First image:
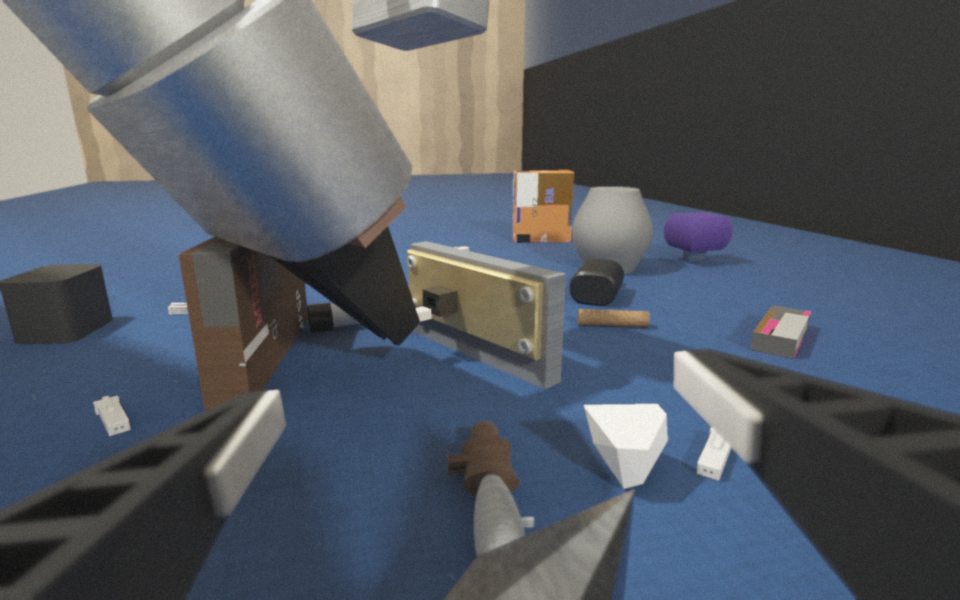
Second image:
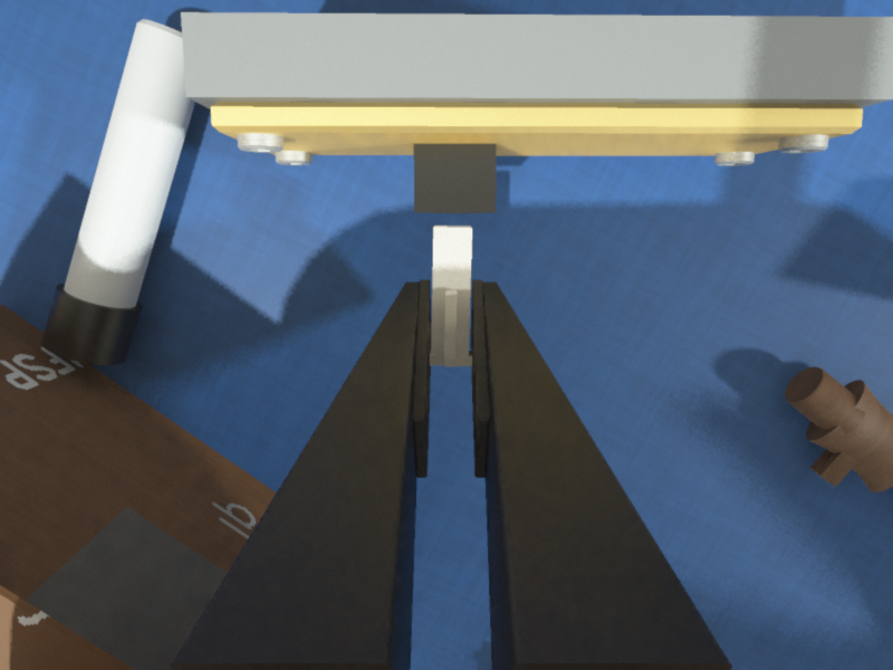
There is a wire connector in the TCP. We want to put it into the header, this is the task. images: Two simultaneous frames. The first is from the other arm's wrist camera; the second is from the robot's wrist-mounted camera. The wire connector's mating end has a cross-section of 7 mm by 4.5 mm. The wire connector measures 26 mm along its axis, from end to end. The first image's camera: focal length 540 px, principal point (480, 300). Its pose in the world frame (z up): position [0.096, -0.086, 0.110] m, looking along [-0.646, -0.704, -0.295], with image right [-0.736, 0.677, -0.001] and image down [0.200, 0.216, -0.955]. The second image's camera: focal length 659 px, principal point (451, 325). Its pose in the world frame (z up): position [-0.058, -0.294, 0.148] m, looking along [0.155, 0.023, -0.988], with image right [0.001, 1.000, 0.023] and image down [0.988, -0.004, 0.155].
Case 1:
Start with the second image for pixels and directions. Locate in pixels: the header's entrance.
(454, 212)
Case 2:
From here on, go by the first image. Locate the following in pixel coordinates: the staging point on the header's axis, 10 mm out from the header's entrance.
(414, 307)
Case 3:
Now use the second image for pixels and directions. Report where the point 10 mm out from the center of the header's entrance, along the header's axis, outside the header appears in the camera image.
(454, 269)
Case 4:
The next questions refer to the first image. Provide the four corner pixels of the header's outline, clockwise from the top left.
(426, 296), (435, 299), (435, 309), (426, 306)
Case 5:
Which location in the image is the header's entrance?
(430, 303)
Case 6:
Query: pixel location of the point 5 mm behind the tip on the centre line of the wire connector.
(419, 314)
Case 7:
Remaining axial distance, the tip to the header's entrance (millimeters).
2.3 mm
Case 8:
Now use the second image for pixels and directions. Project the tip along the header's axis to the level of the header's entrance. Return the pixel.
(452, 213)
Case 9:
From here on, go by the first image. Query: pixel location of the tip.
(427, 312)
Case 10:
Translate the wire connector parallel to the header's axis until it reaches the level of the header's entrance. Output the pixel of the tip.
(431, 311)
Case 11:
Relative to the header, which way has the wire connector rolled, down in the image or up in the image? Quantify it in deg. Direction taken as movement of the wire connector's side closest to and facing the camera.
1° up
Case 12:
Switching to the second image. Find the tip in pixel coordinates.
(452, 225)
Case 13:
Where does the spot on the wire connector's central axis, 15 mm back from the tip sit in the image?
(450, 306)
